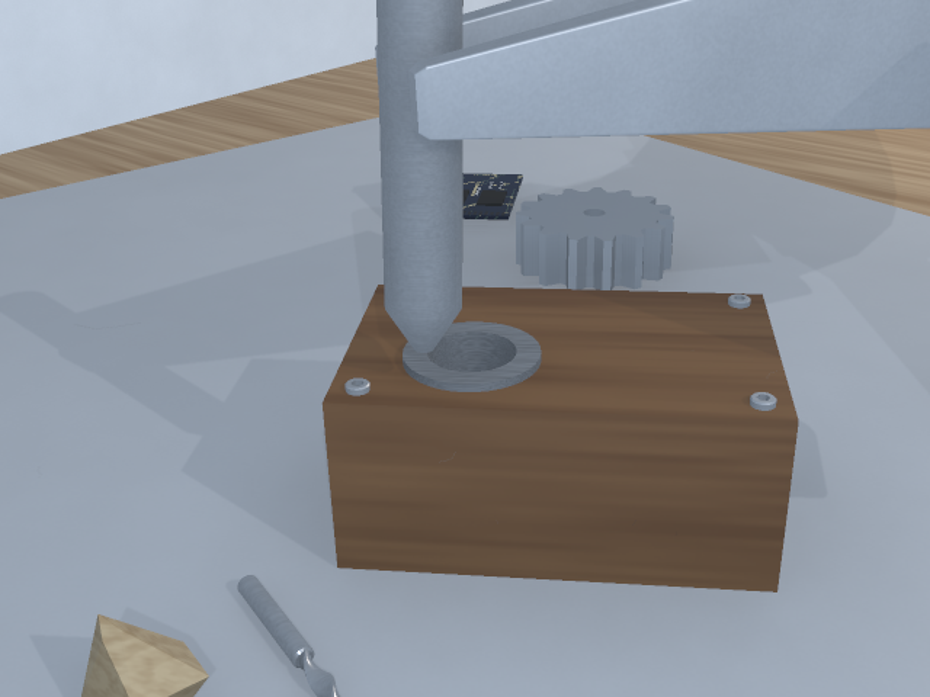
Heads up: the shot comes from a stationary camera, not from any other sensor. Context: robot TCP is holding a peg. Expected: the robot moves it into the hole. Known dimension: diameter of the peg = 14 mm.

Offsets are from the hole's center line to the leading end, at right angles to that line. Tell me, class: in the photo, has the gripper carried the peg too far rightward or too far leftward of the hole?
It has carried it too far leftward.
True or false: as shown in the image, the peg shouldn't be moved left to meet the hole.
True
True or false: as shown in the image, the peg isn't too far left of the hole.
False
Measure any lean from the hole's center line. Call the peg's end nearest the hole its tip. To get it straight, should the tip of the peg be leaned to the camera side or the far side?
Lean it 3° to the far side.
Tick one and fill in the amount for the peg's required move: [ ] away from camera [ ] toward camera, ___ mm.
Away from camera, 10.6 mm
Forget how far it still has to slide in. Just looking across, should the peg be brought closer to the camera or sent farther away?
farther away
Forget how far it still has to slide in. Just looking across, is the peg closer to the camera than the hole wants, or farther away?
closer
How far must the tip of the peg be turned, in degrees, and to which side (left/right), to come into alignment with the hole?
2 degrees, right
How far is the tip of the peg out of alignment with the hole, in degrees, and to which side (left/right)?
2 degrees, left
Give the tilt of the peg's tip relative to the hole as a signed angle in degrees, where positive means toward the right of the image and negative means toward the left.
-2°
